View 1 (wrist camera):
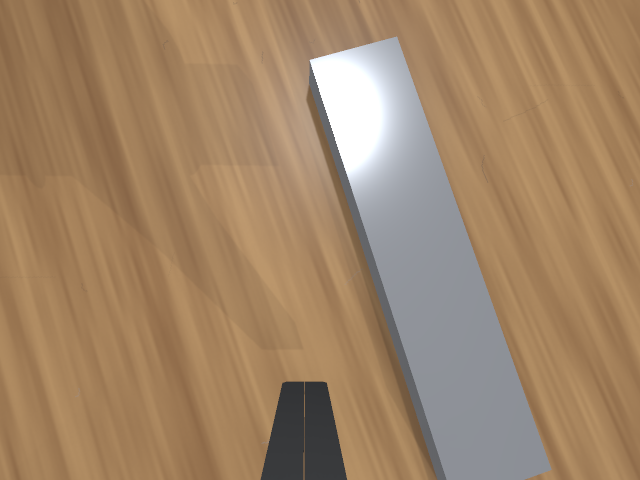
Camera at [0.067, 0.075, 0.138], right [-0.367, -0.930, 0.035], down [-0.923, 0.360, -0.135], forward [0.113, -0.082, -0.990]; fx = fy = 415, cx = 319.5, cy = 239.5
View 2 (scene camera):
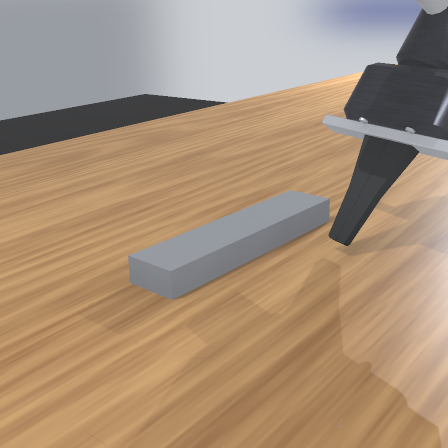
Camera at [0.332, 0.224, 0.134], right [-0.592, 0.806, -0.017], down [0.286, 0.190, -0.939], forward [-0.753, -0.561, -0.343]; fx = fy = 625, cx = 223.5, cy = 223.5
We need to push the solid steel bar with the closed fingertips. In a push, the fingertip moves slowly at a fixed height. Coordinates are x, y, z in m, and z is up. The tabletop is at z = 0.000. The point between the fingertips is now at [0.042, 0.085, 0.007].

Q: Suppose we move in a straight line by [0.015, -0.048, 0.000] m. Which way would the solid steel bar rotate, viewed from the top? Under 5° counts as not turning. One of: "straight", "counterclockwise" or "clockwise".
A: counterclockwise

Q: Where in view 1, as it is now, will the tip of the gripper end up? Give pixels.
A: [429, 281]

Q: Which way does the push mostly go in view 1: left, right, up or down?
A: right

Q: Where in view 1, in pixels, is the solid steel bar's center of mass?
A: [417, 255]

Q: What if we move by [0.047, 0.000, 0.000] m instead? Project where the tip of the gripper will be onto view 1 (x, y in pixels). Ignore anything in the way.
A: [251, 243]

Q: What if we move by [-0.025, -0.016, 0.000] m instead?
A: [385, 445]
